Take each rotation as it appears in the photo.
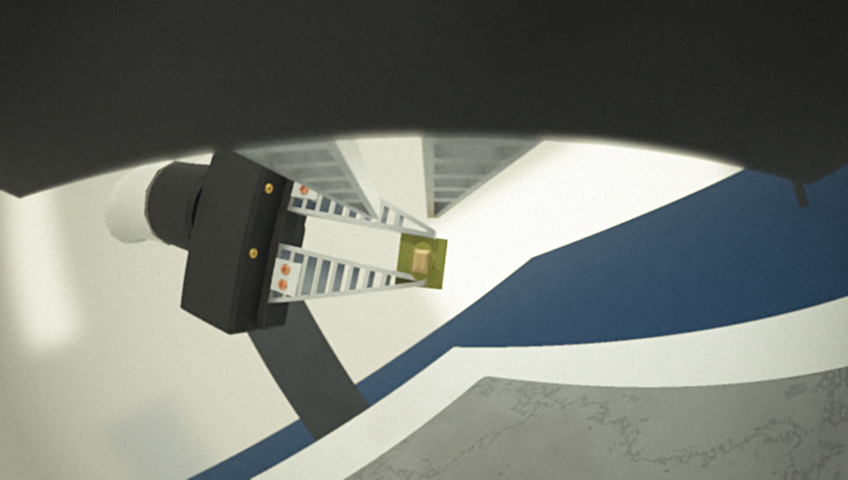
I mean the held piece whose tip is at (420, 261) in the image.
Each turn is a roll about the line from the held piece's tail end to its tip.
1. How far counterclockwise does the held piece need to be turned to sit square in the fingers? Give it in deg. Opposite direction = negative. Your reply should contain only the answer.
-5
